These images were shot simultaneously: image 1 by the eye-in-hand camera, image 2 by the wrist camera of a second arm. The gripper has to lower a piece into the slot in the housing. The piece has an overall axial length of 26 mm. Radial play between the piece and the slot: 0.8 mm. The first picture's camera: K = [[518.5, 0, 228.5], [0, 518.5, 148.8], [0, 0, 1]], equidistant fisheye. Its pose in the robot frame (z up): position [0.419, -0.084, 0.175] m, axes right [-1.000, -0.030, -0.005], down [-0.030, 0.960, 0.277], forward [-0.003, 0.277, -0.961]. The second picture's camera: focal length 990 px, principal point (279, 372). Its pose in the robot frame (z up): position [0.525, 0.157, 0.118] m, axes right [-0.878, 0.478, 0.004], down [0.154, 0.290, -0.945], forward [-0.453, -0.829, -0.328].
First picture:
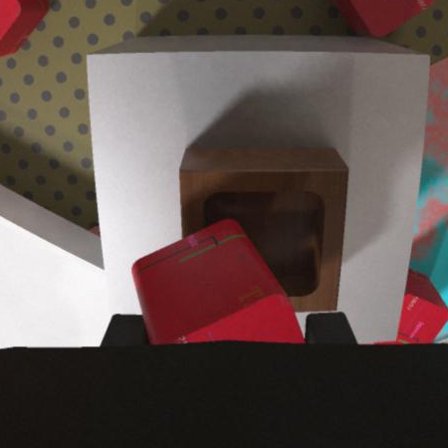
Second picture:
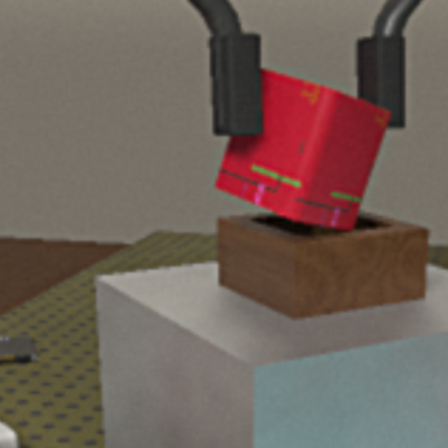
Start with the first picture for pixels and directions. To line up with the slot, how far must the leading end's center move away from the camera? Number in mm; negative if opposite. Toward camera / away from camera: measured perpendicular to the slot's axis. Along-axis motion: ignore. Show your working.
The first picture: leading end at (201, 282), slot at (263, 247)
The second picture: leading end at (283, 209), slot at (320, 222)
Let g be the gap along the axis, d the offset away from the first picture's camera, and s the offset to the right in the first picture
s ≈ -13.1 mm
In the first picture it looks 5.8 mm out along the axis: 0.46 g + 0.88 d + 0.12 s = 5.8
In the second picture it looks 2.7 mm out along the axis: 0.98 g - 0.15 d + 0.1 s = 2.7
Solving: g = 5.0 mm, d = 5.8 mm
=> -5.8
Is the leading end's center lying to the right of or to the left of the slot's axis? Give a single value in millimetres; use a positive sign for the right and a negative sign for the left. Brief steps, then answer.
Leading end at (201, 282), slot at (263, 247)
Gap along the axis ≈ 4.9 mm
Pushed straight in, it lands at (202, 270)
Its miss has a component of 61.1 px to the left
Scale that way ≈ 4.66 px/mm
Offset = 61.1 / 4.66 = 13.1 mm
=> -13.1
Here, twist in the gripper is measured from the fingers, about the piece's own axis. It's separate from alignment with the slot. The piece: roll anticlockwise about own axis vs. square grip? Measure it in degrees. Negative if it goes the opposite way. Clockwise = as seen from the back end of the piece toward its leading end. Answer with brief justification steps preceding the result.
Across its leading end, its midline runs from (149, 305) to (252, 257)
Square in the fingers, that would run from (145, 291) to (255, 272)
So it's rolled about 19° anticlockwise
=> 19
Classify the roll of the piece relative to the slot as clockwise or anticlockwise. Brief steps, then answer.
Across its leading end, its midline runs from (149, 305) to (252, 257)
Matched to the slot, that would run from (145, 290) to (255, 272)
So it's rolled about 20° anticlockwise
=> Anticlockwise
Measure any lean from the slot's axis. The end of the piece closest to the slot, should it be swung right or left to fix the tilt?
It should be swung right.
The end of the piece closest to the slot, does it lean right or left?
It leans left.
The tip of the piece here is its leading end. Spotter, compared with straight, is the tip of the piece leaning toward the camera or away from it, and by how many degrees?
Toward the camera, 5°
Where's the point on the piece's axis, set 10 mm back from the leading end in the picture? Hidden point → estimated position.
(214, 310)
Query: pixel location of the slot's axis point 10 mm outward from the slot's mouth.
(266, 270)
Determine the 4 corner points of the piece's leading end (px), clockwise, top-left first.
(125, 264), (235, 213), (268, 296), (171, 341)
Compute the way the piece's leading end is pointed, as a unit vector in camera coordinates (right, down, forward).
[-0.30, -0.35, 0.89]
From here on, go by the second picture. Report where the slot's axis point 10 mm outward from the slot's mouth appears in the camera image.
(321, 177)
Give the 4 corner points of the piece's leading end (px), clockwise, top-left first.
(207, 185), (276, 200), (357, 232), (292, 219)
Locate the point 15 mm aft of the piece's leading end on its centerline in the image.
(305, 140)
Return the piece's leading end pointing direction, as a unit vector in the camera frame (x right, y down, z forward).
[-0.31, 0.92, 0.24]
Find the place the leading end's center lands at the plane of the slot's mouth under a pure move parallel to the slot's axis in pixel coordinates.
(283, 232)
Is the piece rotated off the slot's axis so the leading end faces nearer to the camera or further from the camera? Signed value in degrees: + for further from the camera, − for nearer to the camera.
-5
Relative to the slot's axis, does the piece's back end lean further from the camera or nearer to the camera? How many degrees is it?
Further, 5°
